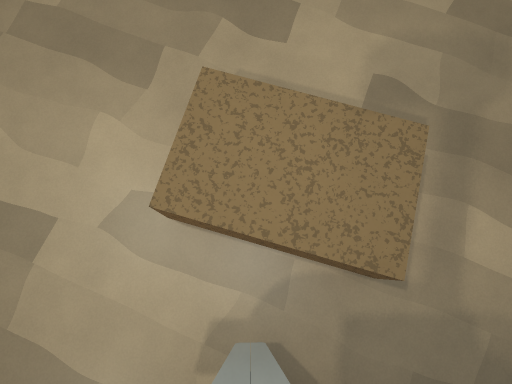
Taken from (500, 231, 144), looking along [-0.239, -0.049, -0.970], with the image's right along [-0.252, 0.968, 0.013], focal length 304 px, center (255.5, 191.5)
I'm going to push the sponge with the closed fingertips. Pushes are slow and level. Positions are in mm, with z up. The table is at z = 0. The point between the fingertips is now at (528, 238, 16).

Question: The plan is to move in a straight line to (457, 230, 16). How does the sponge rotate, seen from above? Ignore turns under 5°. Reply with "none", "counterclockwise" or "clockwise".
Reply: clockwise

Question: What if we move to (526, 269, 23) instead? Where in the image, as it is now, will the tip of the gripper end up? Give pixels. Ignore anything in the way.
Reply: (334, 366)
